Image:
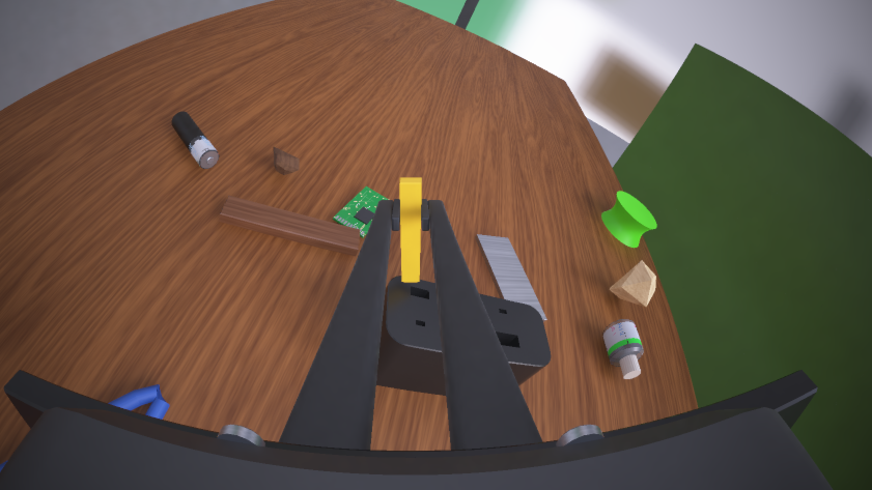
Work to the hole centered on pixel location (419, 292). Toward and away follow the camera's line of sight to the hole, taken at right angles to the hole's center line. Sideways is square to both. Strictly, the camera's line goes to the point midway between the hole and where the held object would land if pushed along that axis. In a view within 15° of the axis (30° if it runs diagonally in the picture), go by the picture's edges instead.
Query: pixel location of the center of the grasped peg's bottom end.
(410, 279)

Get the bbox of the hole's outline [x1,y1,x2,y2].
[410, 286, 429, 299]

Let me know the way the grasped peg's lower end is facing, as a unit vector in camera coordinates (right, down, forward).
[0.00, 0.79, 0.61]

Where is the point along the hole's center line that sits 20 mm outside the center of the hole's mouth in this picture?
(439, 262)

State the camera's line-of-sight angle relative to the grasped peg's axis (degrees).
42°

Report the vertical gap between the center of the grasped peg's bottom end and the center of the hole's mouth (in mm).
3.3 mm

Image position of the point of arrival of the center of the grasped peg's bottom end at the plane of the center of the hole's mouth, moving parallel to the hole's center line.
(407, 283)

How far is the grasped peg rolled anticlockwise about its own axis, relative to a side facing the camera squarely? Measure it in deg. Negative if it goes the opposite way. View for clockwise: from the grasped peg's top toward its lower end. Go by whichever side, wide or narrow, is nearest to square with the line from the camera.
0

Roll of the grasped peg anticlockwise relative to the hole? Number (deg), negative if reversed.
0

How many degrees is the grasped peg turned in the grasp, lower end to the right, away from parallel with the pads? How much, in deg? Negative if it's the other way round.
0

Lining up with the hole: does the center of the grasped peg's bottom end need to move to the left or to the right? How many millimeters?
right, 6.4 mm

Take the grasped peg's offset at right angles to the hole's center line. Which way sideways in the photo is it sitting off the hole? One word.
left

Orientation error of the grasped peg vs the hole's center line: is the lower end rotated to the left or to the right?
right
